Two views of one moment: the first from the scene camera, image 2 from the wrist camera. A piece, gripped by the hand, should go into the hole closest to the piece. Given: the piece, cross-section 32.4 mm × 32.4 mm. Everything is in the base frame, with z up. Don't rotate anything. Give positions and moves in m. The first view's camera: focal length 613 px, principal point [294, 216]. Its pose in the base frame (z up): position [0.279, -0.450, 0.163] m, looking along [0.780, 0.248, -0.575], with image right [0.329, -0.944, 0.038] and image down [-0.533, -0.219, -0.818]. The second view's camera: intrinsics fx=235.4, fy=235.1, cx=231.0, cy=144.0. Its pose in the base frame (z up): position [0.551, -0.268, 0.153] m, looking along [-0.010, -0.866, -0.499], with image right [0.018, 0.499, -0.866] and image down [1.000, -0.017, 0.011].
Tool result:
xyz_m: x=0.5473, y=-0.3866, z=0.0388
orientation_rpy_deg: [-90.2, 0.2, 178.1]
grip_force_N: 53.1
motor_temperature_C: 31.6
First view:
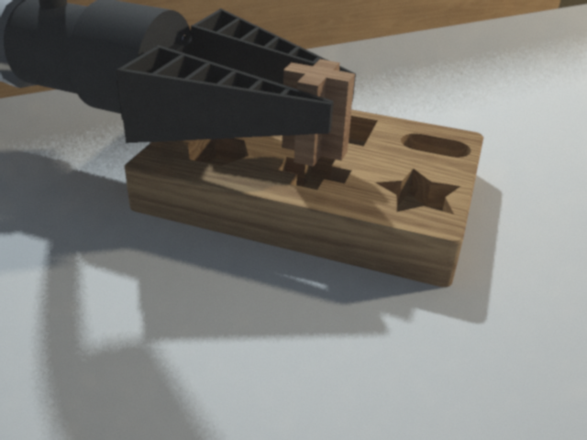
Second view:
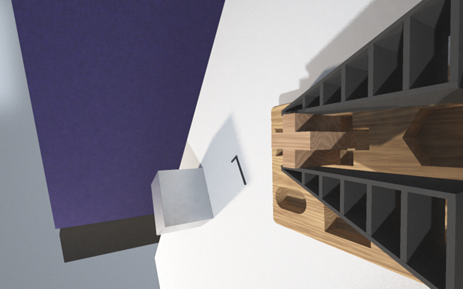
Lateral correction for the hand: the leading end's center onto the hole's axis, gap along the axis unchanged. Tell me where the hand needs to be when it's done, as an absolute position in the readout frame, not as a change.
x=0.5471, y=-0.3874, z=0.0388
